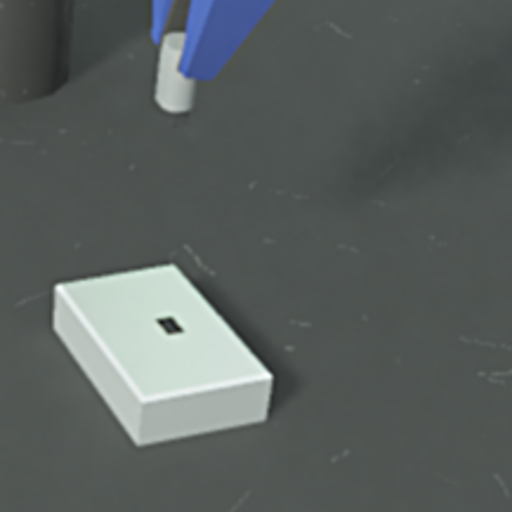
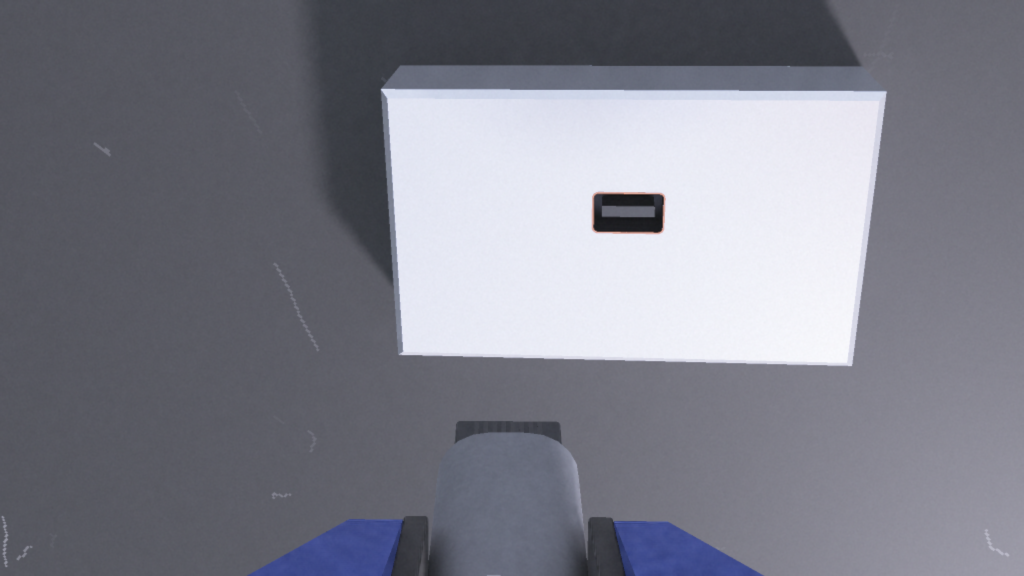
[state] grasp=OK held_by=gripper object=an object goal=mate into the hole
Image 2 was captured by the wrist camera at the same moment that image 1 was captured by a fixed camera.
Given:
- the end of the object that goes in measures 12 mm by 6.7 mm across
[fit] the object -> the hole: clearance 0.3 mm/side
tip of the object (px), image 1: x=172, y=118
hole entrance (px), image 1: x=170, y=325
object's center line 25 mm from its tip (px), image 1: x=180, y=54
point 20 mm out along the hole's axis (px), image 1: x=174, y=281
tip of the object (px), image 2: x=508, y=444
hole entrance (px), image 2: x=628, y=213
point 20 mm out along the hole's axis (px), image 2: x=630, y=254
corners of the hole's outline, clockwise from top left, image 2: x=593, y=193, x=664, y=194, x=662, y=232, x=593, y=231
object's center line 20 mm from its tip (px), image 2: x=507, y=556
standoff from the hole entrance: 79.7 mm
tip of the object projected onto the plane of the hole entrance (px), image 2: x=545, y=211
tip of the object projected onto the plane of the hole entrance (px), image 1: x=154, y=306
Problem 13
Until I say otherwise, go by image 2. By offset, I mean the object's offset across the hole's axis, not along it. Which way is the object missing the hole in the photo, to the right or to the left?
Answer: It's missing it to the left.
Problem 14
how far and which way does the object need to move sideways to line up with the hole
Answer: 15.1 mm right
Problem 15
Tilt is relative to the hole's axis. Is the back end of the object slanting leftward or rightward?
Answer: It slants rightward.
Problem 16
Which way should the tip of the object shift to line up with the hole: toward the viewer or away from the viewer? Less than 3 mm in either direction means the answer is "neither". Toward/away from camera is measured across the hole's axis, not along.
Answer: neither
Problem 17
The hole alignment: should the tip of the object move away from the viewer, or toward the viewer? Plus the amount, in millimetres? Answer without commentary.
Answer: toward, 0.6 mm
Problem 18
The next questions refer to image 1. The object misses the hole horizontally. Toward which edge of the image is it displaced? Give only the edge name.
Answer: left
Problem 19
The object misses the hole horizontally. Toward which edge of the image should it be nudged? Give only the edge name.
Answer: right
